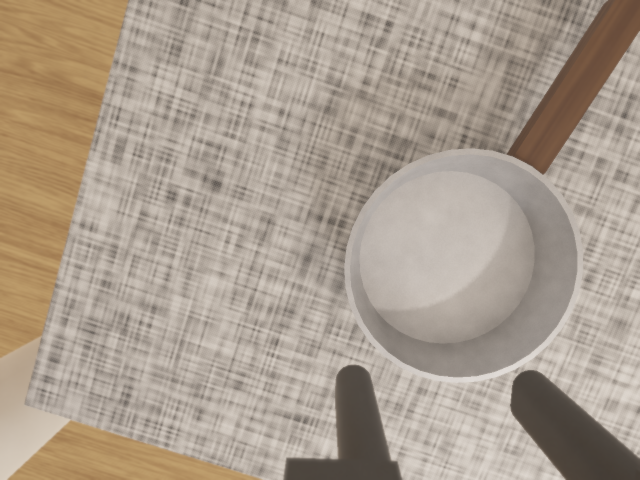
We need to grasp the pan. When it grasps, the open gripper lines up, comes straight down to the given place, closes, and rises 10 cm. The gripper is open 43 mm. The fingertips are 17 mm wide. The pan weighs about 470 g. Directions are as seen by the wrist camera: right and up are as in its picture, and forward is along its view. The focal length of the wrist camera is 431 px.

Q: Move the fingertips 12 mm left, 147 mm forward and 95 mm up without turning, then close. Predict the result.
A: A finger hits the pan on the way in.

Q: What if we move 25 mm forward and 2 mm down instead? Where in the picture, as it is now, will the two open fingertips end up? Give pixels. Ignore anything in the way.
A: [362, 371] and [478, 374]

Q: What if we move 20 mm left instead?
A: [306, 387] and [444, 391]

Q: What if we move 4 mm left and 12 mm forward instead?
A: [353, 376] and [479, 379]
